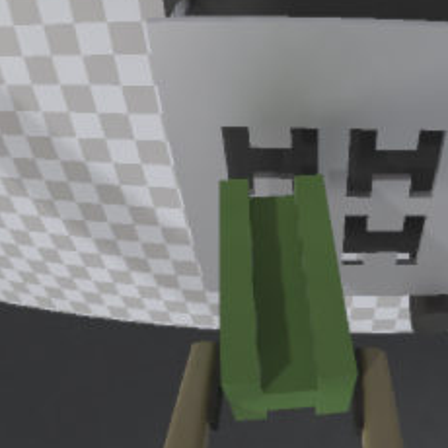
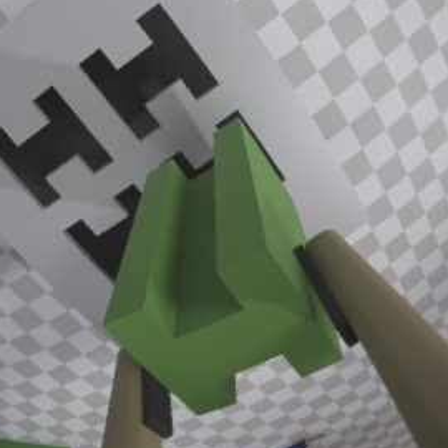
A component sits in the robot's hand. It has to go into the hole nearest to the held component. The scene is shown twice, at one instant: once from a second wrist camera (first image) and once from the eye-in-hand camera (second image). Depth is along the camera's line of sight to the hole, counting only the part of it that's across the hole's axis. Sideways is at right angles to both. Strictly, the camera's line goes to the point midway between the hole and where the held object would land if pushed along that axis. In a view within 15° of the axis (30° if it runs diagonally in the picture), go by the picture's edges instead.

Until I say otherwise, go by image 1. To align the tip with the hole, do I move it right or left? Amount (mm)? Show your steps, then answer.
Tip at [272, 209], hole at [271, 163]
Gap along the axis ≈ 15.7 mm
Pushed straight in, it lands at [276, 173]
Its miss has a component of 6.1 px right
Scale that way ≈ 3.12 px/mm
Offset = 6.1 / 3.12 = 2.0 mm
Answer: Left, 2.0 mm

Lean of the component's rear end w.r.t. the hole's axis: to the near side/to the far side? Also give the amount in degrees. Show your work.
If it were straight, the component would be seen about 48° from end-on
It's seen about 51° from end-on
Its rear end leans 51 - 48 = 3° to the far side, so its tip points to the near side
Answer: Far side, 3°

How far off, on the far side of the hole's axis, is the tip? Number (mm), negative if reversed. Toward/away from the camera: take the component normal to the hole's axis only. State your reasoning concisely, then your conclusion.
Image 1: tip at [272, 209], hole at [271, 163]
Image 2: tip at [221, 187], hole at [224, 173]
Let g be the gap along the axis, d the offset away from image 1's camera, and s the offset to the right in image 1
s ≈ 2.0 mm
In image 1 it looks 13.8 mm out along the axis: 0.69 g + 0.73 d - 0.01 s = 13.8
In image 2 it looks 3.1 mm out along the axis: 0.44 g - 0.9 d + 0.06 s = 3.1
Solving: g = 15.5 mm, d = 4.3 mm
Answer: +4.3

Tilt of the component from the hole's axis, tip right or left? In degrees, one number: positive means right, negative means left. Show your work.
Tip at [272, 209]
50 mm back along its center line: [287, 365]
If it were straight, that would be at [259, 361]
The difference has a component of 28.6 px right
At about 4.13 px/mm, that's 28.6 / 4.13 = 6.9 mm
Its rear end leans asin(6.9 / 50) = 8° that way, so its tip points left
Answer: -8
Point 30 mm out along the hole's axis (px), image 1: [263, 237]
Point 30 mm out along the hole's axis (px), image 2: [245, 220]
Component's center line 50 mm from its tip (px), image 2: [227, 310]
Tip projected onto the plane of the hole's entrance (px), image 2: [212, 165]
